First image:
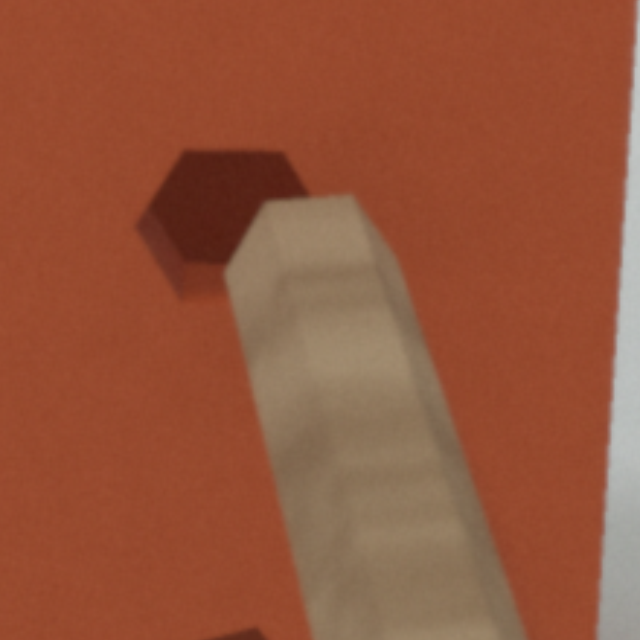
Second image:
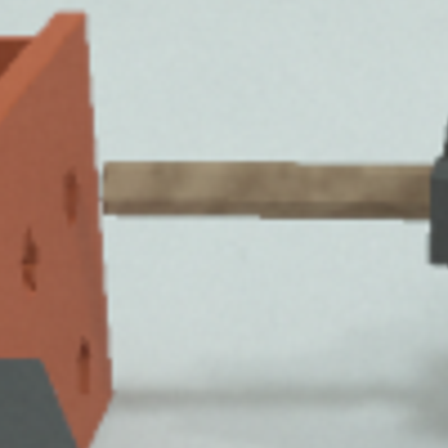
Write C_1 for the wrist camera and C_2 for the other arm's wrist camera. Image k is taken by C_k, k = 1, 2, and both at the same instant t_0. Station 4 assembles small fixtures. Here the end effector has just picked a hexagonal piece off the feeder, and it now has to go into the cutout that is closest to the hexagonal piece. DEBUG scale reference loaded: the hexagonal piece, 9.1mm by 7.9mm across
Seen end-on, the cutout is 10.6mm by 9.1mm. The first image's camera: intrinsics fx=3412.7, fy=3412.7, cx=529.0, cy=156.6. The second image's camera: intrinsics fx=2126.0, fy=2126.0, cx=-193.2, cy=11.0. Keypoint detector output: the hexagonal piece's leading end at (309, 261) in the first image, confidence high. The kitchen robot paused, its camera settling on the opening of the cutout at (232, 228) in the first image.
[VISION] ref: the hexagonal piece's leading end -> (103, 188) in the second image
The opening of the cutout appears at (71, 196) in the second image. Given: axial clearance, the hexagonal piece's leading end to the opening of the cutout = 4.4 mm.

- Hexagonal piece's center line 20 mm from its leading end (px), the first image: (366, 454)
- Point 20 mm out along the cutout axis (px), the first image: (227, 397)
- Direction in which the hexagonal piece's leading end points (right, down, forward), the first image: [-0.19, -0.43, 0.88]
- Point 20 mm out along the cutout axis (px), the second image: (195, 198)
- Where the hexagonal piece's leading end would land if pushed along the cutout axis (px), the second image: (76, 187)
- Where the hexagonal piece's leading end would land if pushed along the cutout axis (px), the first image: (309, 227)

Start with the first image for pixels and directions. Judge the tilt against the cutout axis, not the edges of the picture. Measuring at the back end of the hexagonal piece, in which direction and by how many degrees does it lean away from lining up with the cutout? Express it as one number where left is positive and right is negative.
-7°

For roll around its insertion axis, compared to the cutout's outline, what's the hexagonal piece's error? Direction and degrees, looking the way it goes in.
Counterclockwise 3°

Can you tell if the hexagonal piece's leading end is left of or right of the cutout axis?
Right

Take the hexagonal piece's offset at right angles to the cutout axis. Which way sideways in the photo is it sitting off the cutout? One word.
right

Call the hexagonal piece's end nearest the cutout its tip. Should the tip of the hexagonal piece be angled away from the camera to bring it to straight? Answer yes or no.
yes

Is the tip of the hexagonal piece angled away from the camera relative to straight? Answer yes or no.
no

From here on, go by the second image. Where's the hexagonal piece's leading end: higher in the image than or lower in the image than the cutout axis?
Higher

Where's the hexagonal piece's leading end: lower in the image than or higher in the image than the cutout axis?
Higher
